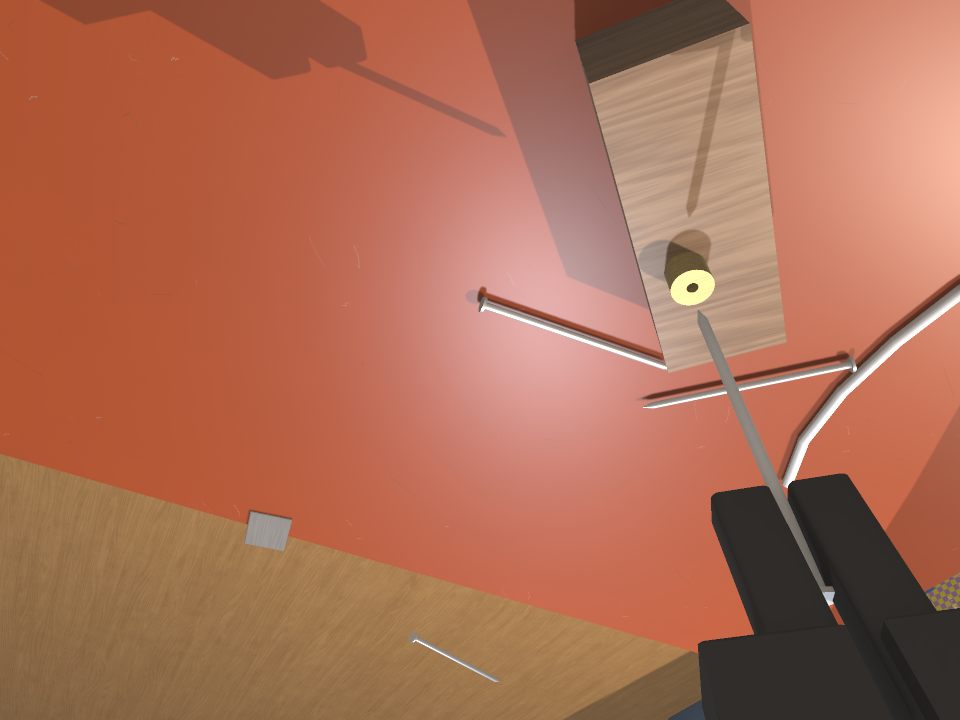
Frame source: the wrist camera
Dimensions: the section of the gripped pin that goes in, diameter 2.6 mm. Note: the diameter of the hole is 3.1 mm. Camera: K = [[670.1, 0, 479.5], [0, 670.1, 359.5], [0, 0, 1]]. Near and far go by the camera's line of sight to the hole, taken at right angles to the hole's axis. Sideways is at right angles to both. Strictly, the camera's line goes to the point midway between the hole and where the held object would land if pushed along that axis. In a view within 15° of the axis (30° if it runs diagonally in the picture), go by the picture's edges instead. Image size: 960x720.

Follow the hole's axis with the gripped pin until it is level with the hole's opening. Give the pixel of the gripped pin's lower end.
[688, 286]
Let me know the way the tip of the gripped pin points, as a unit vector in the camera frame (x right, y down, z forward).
[-0.04, -0.69, 0.72]
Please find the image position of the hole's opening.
[692, 287]
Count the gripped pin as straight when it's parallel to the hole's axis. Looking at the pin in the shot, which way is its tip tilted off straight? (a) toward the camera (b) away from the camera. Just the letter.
a
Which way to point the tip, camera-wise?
Away from the camera.
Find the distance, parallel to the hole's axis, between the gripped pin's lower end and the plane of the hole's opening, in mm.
11 mm
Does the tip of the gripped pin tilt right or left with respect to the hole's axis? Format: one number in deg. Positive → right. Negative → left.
-1.3
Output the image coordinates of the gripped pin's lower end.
[698, 310]
